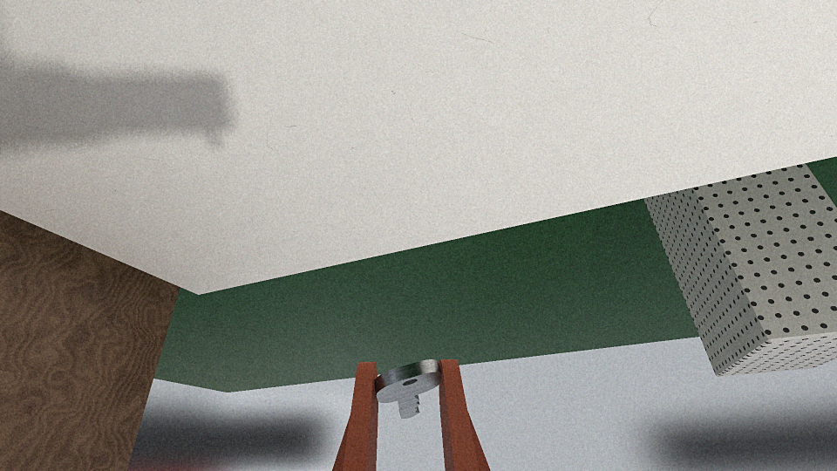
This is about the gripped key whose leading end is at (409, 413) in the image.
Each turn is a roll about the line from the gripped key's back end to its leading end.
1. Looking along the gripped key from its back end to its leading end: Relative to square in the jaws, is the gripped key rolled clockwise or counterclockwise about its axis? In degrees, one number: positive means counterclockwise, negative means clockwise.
15
